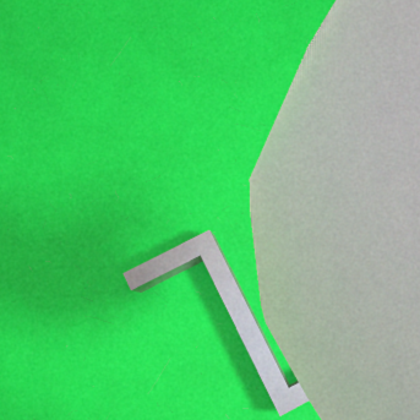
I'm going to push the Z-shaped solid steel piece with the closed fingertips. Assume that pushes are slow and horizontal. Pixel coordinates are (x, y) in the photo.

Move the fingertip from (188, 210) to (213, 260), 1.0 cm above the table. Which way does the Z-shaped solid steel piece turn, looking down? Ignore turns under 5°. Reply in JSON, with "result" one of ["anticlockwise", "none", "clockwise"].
{"result": "none"}
